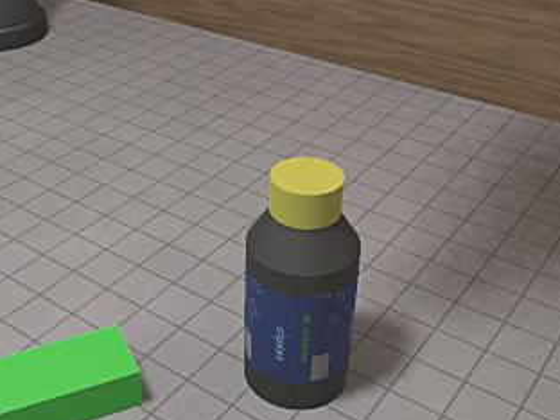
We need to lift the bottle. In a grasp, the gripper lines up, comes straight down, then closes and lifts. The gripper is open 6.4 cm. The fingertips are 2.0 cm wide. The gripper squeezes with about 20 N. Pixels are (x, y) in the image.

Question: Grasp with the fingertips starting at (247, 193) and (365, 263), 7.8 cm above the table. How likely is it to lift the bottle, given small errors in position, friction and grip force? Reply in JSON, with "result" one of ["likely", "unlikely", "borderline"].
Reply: {"result": "likely"}
